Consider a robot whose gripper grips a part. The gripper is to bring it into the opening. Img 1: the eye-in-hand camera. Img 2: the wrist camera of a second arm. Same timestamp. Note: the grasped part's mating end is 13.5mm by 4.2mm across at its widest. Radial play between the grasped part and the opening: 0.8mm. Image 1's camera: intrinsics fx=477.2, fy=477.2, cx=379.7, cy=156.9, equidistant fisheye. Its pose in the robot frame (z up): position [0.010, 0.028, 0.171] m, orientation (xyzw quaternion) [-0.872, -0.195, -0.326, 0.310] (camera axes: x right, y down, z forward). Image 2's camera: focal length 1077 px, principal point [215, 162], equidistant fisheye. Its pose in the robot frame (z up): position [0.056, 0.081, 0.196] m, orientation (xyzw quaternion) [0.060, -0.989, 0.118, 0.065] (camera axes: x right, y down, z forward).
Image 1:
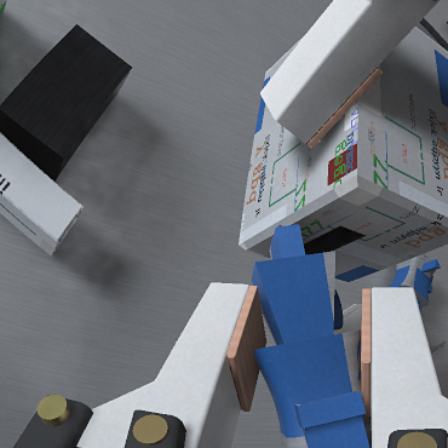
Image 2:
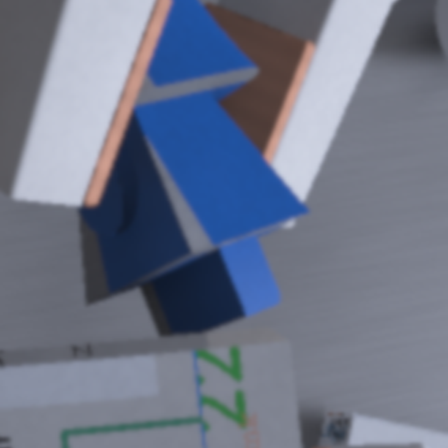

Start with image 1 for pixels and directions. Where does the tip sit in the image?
[283, 236]

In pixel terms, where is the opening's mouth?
[327, 243]

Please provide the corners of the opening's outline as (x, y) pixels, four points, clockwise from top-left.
[293, 249], [340, 226], [364, 235], [316, 257]

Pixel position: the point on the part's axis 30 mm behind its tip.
[317, 398]

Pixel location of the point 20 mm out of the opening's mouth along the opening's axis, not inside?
[324, 343]

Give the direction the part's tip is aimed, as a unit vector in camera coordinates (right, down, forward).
[-0.23, -0.89, 0.39]

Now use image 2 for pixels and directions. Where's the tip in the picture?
[221, 326]

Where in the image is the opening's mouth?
[111, 353]

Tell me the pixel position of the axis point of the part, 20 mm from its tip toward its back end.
[138, 122]

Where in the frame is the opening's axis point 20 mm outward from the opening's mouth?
[91, 132]

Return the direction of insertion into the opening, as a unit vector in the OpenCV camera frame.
[0.11, 0.97, -0.21]

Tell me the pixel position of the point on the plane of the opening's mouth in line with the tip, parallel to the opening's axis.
[223, 343]

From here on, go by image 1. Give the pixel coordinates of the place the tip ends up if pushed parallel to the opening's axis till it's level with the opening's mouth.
[283, 229]

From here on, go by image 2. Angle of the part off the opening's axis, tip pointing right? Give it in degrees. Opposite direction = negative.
16

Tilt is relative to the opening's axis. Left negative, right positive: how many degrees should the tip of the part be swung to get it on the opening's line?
-16°

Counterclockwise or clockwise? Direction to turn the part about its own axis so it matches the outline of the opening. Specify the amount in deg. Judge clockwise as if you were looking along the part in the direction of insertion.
Clockwise, 28°

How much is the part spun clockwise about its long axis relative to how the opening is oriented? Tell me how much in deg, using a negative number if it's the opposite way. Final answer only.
-28

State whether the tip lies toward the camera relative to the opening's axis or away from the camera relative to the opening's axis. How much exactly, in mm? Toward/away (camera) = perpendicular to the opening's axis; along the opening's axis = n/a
Away, 1.5 mm

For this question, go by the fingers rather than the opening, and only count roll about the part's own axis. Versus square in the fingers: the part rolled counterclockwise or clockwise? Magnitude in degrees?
Clockwise, 16°

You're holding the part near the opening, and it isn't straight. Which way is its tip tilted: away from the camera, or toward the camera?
away

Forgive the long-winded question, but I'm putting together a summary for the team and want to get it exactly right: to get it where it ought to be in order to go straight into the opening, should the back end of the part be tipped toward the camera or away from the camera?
Away

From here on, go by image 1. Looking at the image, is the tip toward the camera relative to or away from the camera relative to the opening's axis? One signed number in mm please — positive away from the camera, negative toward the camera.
-5.2

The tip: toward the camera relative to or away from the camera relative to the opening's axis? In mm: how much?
Toward, 5.2 mm
